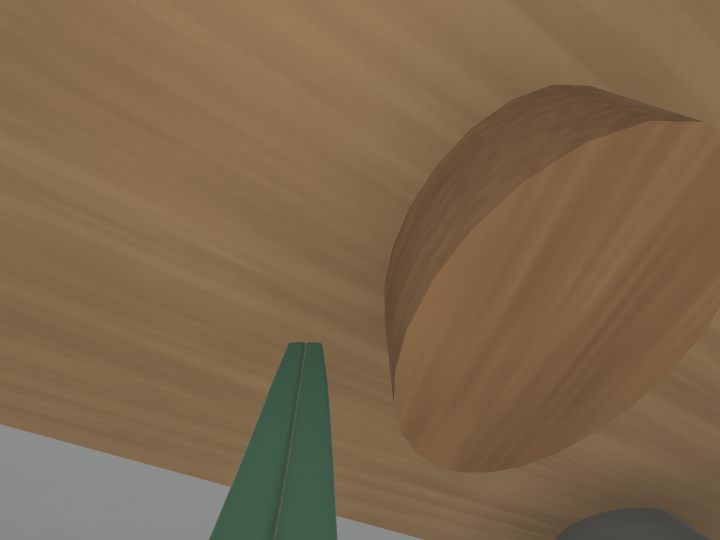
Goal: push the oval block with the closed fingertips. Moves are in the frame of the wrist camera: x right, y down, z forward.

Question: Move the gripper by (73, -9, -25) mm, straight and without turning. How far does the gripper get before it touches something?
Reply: About 15 mm

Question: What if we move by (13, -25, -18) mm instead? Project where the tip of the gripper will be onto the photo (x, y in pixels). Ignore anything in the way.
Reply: (362, 244)

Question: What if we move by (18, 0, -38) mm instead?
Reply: (399, 409)

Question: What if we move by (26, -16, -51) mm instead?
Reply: (475, 302)

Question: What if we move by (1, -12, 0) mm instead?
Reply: (309, 303)
